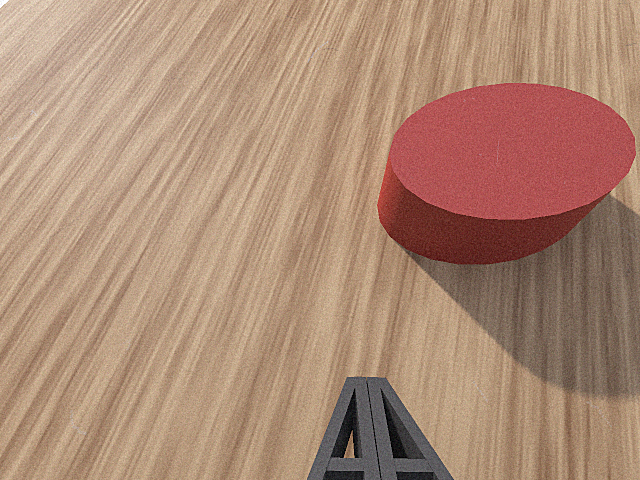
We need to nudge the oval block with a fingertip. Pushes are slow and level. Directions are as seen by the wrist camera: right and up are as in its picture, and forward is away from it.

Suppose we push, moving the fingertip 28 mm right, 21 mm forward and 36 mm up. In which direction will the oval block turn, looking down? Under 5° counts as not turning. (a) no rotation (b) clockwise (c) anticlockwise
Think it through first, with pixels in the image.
The push goes from [364, 398] to [468, 222].
In the image, it goes mostly up.
The center of mass is at [496, 173]. Projected to the push's height, it's at [490, 184].
The push's line passes through the center of mass.
Pushing up, through the center of mass, slides it with almost no turn.
Answer: a
